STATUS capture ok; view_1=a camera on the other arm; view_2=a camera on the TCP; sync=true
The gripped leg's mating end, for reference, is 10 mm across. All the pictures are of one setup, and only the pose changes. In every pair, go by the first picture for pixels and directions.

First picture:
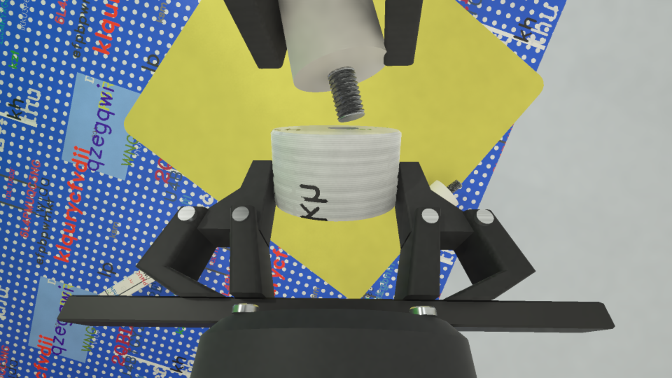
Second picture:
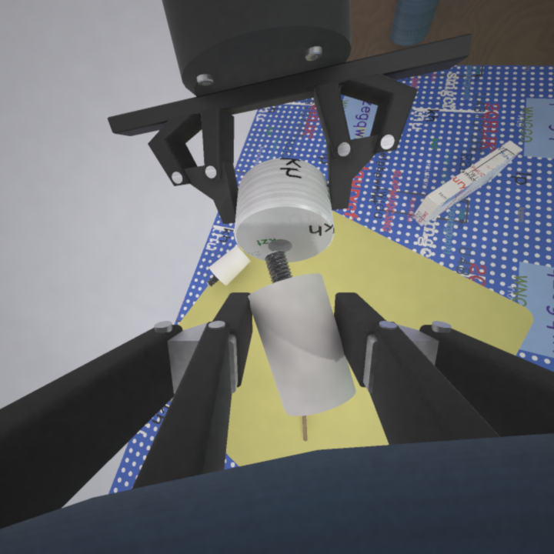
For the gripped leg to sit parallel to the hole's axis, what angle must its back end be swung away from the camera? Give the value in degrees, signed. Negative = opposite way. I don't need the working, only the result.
-14
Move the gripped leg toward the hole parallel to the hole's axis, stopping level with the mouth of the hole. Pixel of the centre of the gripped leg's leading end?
[351, 127]

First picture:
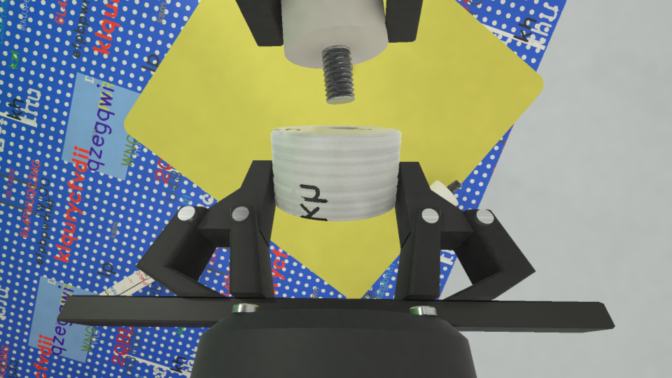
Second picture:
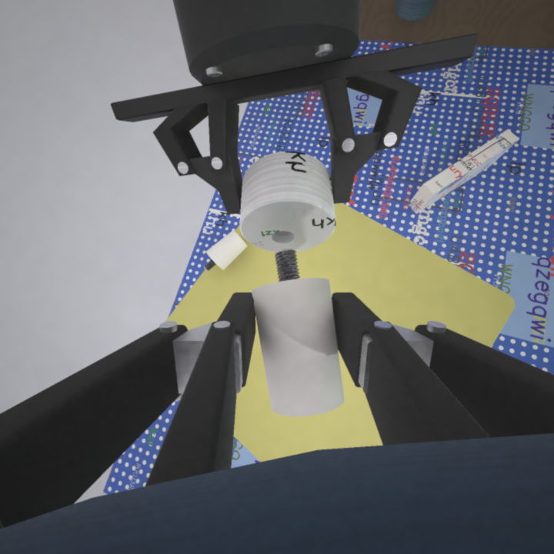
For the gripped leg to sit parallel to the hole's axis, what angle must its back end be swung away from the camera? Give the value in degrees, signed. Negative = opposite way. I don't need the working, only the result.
-10
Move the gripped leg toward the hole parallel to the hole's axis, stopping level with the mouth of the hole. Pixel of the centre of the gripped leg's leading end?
[340, 128]

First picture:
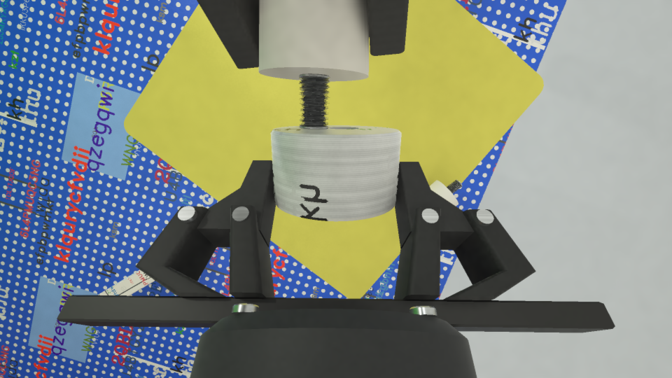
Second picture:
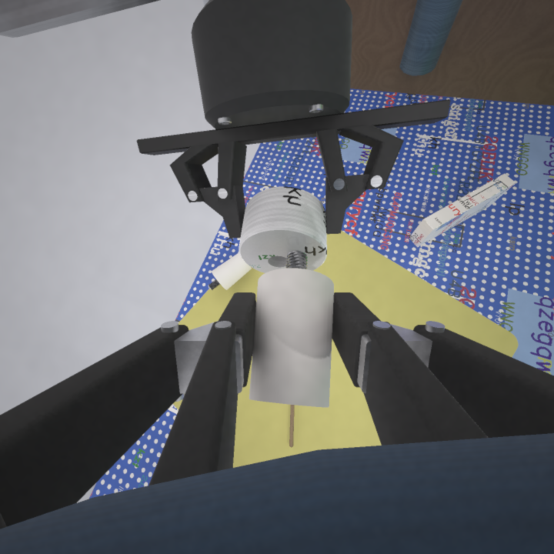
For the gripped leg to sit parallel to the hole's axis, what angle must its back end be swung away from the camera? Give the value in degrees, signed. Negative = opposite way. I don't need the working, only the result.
0
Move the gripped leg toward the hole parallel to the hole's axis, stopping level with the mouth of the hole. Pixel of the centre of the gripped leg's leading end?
[314, 129]
